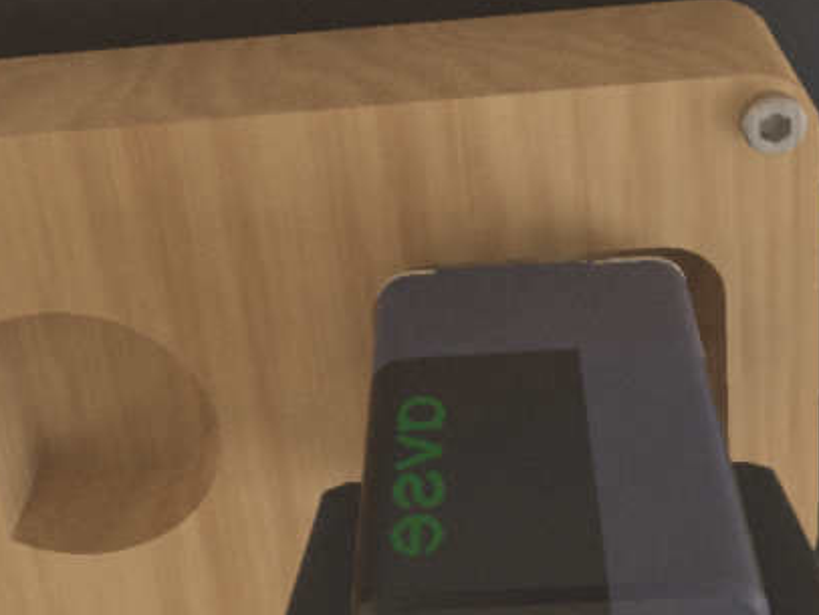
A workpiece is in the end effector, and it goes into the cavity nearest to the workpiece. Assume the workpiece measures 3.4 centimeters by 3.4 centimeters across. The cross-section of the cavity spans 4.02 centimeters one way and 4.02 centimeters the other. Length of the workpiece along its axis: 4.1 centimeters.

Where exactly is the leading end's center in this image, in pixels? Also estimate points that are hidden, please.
(537, 379)

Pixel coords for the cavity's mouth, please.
(555, 401)

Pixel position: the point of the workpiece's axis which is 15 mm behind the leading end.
(546, 486)

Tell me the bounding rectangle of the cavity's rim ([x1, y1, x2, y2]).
[365, 242, 730, 546]

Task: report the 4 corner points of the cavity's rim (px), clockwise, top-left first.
(365, 270), (724, 242), (730, 522), (402, 546)

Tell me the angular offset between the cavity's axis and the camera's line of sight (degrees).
41.6°

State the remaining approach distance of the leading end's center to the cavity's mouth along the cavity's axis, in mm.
1.3 mm

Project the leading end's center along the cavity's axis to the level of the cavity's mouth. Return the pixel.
(536, 371)

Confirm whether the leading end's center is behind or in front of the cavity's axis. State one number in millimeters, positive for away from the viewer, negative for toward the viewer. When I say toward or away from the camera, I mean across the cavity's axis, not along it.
-4.5

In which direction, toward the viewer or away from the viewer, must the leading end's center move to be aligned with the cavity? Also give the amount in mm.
away, 4.5 mm

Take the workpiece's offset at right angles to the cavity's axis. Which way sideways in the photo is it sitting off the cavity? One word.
left

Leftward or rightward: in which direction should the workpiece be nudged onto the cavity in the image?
Rightward

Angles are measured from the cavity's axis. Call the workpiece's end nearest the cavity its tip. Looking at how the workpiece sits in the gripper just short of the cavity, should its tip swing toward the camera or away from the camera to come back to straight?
Its tip should swing 2.6° away from the camera.

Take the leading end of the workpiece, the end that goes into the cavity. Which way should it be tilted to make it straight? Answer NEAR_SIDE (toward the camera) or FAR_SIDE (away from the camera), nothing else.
FAR_SIDE

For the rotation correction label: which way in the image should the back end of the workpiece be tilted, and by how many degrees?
Right, 1.6°

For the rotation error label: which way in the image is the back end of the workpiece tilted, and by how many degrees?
Left, 1.6°
